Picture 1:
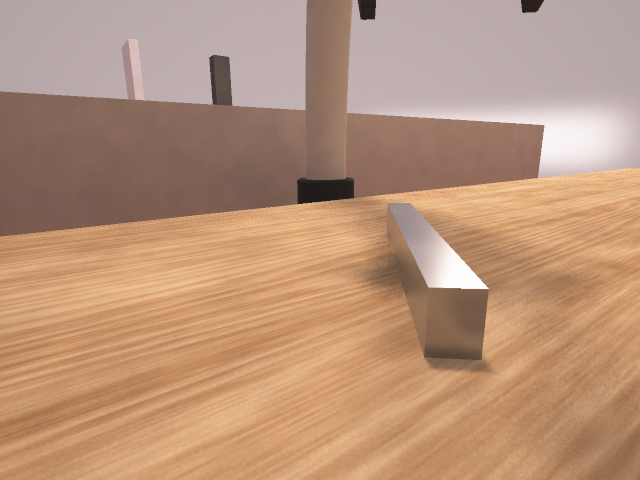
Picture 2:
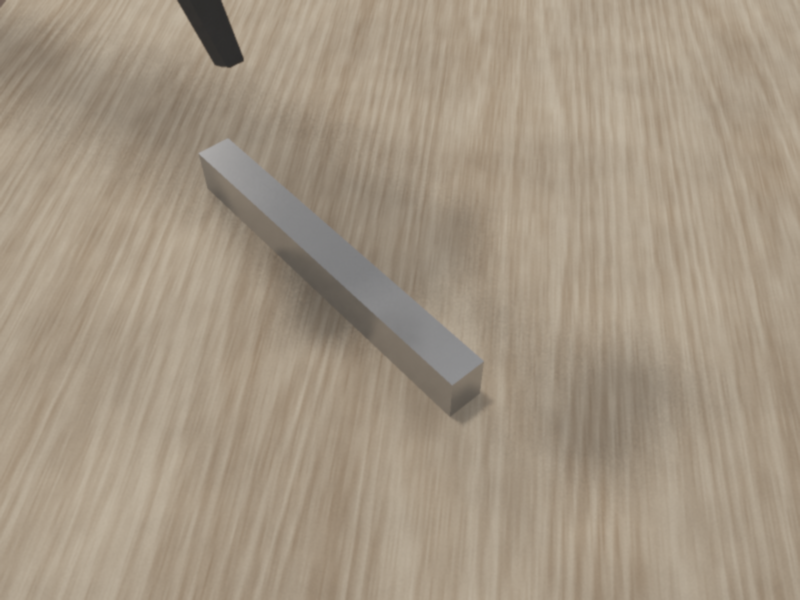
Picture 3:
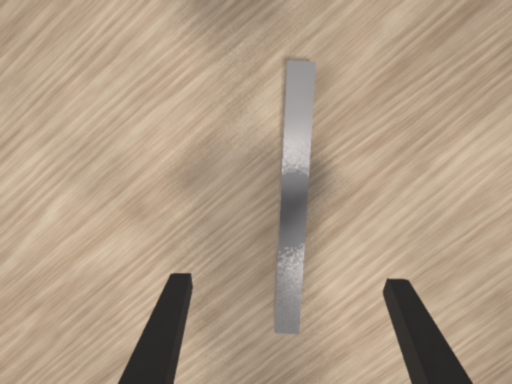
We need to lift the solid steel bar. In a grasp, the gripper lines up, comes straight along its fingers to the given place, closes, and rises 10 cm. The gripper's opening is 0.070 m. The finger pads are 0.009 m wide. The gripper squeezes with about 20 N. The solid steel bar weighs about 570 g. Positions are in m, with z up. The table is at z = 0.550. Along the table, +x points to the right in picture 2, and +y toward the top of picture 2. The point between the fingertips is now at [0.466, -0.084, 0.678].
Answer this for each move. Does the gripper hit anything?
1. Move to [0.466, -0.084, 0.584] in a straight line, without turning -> No
